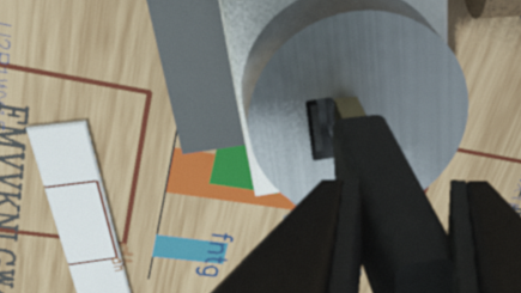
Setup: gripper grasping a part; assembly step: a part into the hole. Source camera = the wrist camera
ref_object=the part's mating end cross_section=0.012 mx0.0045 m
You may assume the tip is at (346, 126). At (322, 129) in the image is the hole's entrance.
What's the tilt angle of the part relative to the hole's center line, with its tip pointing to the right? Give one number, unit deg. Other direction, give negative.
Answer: 0
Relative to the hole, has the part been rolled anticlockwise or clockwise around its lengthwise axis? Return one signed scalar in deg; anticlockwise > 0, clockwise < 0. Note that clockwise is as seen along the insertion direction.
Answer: -3
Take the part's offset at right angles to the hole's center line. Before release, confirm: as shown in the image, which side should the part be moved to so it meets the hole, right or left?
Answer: Left
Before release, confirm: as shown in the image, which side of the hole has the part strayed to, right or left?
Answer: Right
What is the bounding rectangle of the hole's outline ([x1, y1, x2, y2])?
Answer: [304, 96, 339, 161]
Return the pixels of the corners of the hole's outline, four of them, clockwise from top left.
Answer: (304, 100), (332, 96), (339, 157), (312, 161)
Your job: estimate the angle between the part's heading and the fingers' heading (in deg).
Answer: 15°
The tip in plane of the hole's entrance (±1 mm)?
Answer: Yes
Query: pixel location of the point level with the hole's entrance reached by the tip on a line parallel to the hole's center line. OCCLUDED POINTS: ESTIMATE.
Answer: (346, 125)
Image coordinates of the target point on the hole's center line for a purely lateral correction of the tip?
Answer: (322, 130)
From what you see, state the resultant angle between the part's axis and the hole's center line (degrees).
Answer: 0°
